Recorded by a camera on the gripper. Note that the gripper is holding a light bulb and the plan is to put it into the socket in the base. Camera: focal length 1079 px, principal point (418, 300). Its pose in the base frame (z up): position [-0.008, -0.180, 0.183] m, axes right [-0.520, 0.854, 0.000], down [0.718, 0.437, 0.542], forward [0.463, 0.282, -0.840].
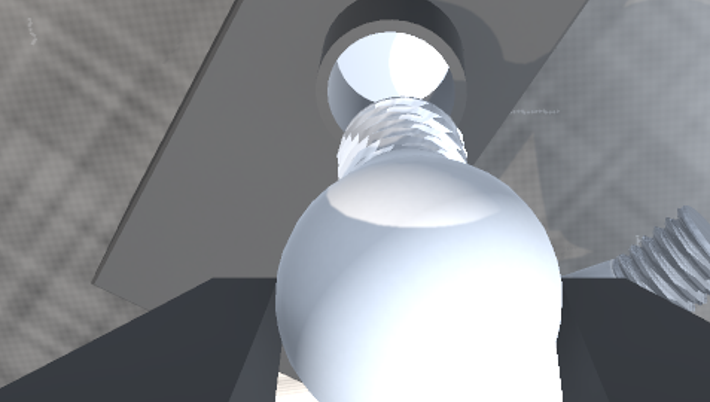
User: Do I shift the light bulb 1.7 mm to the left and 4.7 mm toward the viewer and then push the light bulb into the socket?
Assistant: No. Swing the light bulb's rear end 4° to the left, pivoting on its leading end. Then make that move, and slide it straight in.
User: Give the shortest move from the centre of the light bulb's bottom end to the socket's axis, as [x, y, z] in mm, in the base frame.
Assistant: [-3.4, -3.7, 0.0]
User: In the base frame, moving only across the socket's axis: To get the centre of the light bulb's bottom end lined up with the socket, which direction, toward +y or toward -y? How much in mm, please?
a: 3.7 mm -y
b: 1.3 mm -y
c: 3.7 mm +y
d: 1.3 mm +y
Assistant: a
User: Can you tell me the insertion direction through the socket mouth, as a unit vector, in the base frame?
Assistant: [0.00, 0.00, -1.00]
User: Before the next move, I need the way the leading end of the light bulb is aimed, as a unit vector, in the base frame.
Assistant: [0.03, -0.06, -1.00]
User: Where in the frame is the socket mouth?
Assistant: (391, 94)
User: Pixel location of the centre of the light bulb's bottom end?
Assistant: (401, 152)
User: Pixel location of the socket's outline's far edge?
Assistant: (388, 152)
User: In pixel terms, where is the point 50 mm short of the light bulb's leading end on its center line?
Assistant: (428, 380)
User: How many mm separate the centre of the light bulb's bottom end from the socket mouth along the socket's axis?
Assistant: 8.5 mm
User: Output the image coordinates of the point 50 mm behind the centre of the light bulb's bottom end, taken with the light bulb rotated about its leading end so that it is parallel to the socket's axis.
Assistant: (393, 381)
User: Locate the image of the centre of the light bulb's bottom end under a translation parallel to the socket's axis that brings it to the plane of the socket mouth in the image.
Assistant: (402, 126)
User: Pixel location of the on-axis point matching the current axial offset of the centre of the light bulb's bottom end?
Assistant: (389, 119)
